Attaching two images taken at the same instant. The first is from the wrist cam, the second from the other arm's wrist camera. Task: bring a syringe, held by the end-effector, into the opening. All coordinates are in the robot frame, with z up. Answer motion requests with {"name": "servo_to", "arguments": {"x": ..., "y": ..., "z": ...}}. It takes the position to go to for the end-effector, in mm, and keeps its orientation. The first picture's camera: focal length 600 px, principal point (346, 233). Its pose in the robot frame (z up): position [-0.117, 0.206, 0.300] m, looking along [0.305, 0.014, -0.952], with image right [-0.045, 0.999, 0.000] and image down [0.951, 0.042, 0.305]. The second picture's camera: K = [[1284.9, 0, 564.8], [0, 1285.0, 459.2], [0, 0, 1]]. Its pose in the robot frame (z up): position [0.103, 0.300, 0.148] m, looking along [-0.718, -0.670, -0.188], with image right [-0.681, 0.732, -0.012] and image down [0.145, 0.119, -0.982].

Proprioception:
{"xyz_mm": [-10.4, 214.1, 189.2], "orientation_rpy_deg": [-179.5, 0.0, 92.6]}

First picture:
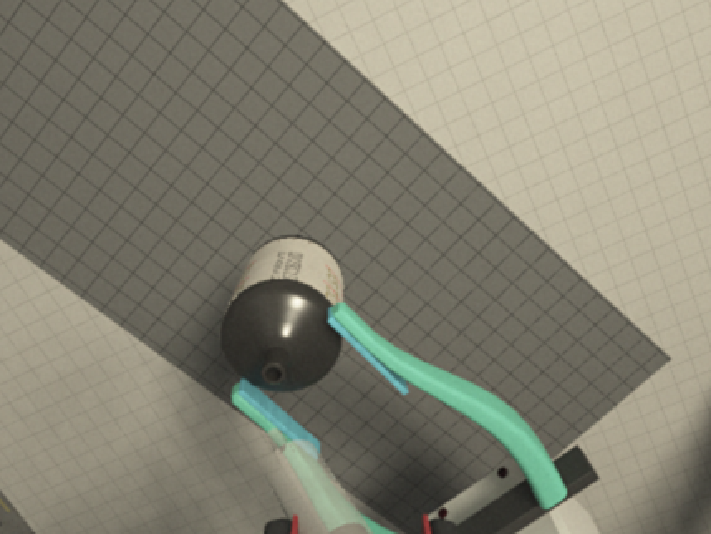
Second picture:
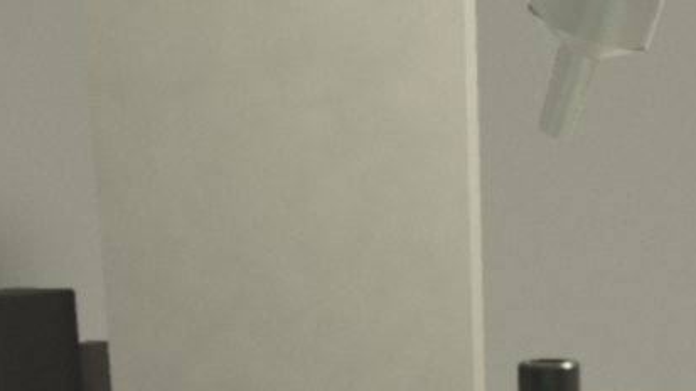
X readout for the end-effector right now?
-10.4 mm
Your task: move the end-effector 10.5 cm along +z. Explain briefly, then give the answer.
Now at [-10.4, 214.1, 189.2]
Move by [0.0, 0.0, 105.0]
x: -10.4 + 0.0 = -10.4
y: 214.1 + 0.0 = 214.1
z: 189.2 + 105.0 = 294.2
=> {"name": "servo_to", "arguments": {"x": -10.4, "y": 214.1, "z": 294.2}}
